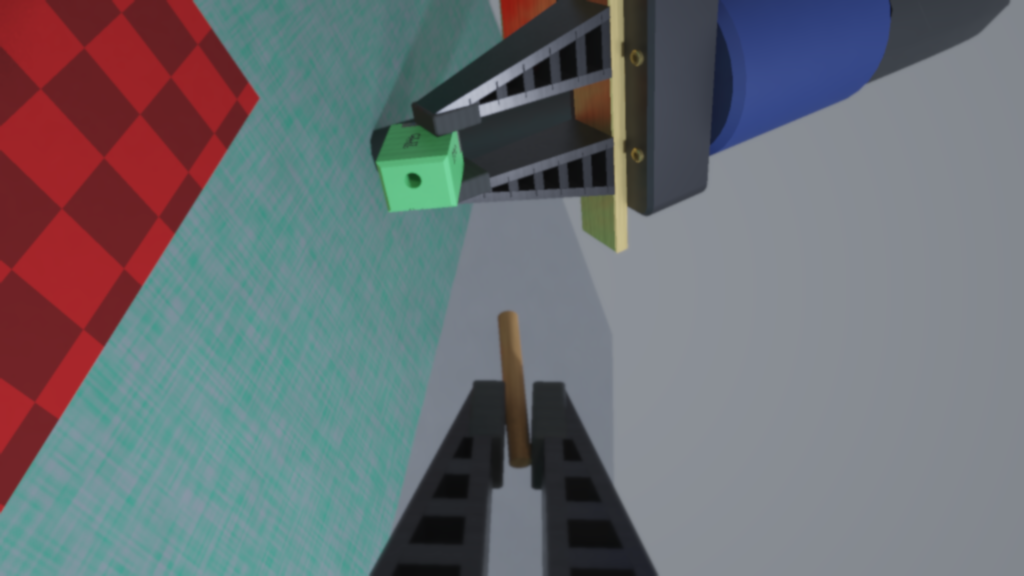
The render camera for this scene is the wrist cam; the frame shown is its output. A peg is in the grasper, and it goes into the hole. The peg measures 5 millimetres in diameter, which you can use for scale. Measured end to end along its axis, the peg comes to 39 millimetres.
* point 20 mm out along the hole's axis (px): (402, 214)
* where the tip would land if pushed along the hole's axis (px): (512, 217)
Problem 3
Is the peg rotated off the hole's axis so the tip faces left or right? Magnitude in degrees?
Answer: left, 8°
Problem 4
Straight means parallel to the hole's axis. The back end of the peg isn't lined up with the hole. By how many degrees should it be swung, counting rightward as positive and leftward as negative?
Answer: -8°
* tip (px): (507, 317)
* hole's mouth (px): (412, 180)
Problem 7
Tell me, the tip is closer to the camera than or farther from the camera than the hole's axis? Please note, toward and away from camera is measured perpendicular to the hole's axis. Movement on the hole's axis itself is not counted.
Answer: farther
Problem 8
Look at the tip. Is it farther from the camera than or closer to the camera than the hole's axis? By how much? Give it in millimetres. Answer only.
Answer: farther, 6 mm
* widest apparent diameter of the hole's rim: 18 px
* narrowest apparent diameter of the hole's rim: 16 px
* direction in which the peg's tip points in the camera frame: [-0.07, -0.76, 0.65]
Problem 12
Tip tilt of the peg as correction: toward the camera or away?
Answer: As correction, the tip should be tilted 12° away from the camera.
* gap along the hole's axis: 48 mm
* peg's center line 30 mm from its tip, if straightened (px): (503, 406)
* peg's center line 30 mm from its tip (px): (517, 425)
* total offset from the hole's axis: 31 mm
